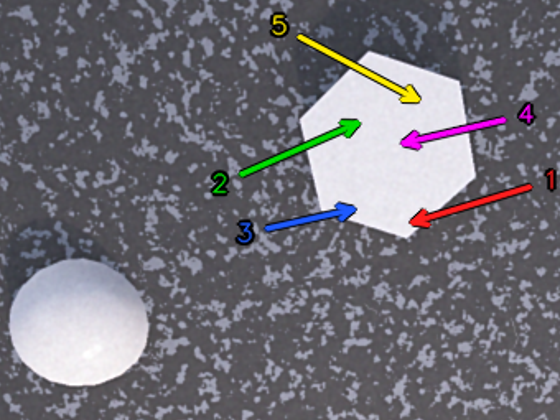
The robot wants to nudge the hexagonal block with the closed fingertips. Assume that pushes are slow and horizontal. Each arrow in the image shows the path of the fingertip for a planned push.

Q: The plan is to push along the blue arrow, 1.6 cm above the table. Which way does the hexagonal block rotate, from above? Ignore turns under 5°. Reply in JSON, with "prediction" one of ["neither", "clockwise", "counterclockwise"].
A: {"prediction": "counterclockwise"}
